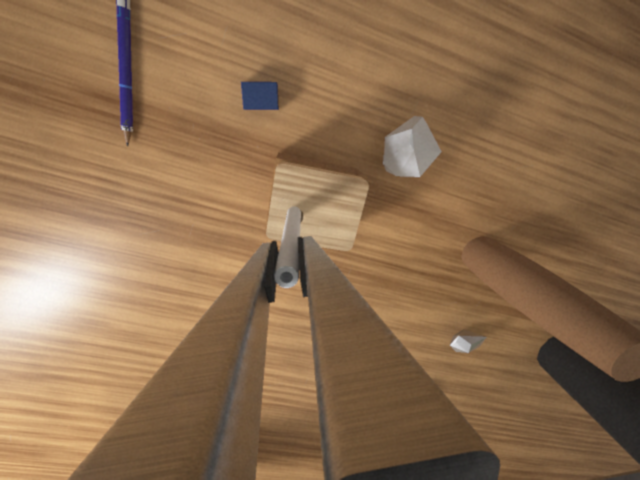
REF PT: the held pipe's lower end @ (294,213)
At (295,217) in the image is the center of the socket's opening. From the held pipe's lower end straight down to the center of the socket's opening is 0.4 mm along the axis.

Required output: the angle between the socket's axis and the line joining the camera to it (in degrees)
17.6

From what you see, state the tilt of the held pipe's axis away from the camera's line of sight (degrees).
14.8

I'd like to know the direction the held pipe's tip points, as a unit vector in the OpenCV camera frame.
[-0.05, -0.34, 0.94]

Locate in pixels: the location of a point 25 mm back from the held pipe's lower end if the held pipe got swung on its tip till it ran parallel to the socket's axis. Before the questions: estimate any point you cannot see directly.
(294,224)

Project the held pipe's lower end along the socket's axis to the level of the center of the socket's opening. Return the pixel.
(294,212)

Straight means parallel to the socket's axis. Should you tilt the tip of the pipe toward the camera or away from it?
toward

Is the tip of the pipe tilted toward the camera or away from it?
away

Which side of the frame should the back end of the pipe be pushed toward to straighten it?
Right

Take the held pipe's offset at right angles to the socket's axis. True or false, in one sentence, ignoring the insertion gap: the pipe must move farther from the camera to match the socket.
True, it must move farther from the camera.

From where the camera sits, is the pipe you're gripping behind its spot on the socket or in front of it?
In front

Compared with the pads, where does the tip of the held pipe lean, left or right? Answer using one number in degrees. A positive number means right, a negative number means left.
+2.0
